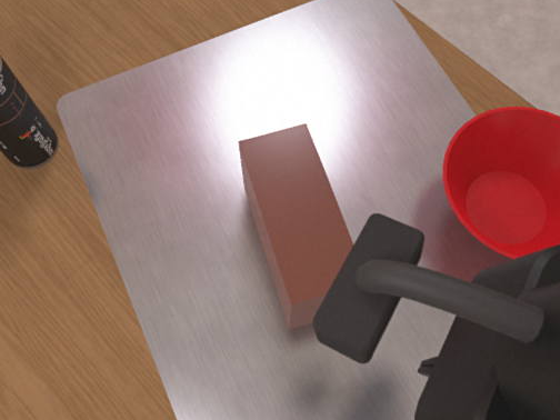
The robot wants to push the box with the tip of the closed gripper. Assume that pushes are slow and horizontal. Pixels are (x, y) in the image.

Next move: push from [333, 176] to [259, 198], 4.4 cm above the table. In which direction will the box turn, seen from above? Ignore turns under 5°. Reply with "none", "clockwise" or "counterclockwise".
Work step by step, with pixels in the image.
In the image, it goes mostly left.
The center of mass is at [297, 228].
The push's line passes above the center of mass.
Pushing left, above the center of mass, turns it counterclockwise.
Answer: counterclockwise
